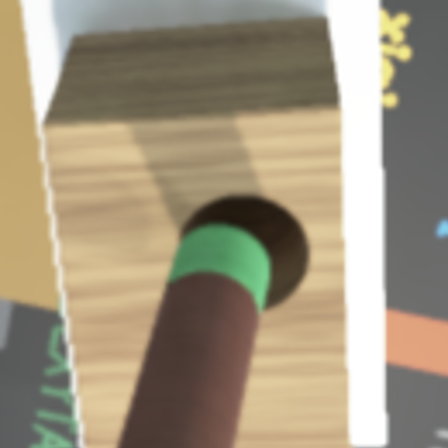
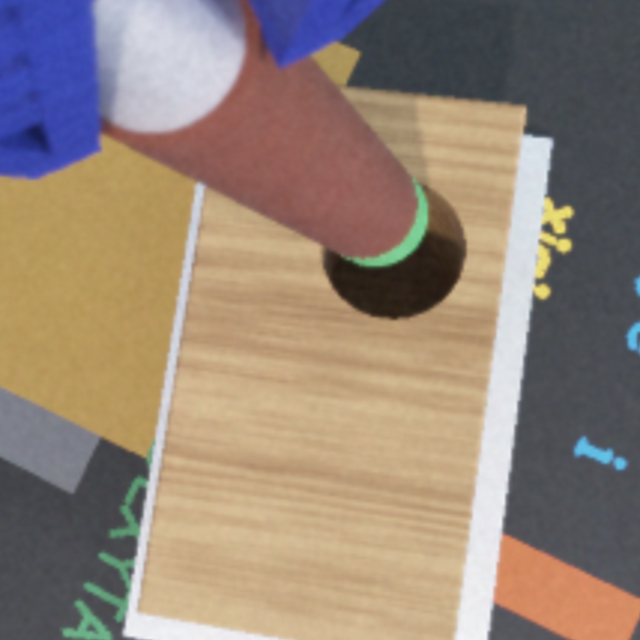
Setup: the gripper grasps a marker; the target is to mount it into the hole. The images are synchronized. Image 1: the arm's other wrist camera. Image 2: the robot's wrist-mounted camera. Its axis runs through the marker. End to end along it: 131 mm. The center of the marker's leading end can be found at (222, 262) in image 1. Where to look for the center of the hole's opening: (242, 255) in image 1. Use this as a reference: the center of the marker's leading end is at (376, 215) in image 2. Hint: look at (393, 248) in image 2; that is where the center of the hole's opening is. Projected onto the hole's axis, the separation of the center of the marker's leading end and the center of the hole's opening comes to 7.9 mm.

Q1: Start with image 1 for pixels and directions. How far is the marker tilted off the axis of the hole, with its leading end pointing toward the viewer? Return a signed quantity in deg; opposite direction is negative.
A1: 7.7
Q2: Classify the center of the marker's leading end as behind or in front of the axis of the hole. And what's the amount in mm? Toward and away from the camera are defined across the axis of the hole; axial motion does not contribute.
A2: In front, 3 mm
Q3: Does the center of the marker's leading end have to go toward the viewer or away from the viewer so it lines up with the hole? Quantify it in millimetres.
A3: Away, 3 mm
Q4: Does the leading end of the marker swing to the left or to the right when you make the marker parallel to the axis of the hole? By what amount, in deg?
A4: Left, 6.8 degrees
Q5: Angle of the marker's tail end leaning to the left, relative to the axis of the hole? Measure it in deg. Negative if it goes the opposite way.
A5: 6.8
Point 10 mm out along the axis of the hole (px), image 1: (241, 284)
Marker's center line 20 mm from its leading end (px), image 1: (202, 340)
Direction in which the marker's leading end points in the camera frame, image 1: [0.22, -0.58, 0.79]
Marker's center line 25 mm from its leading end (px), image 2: (349, 193)
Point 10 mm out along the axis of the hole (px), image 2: (394, 234)
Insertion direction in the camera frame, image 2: [0.16, 0.14, 0.98]
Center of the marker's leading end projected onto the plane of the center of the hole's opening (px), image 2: (376, 227)
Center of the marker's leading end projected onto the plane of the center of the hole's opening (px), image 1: (223, 240)
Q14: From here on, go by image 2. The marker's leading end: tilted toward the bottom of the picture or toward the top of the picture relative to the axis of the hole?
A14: Up
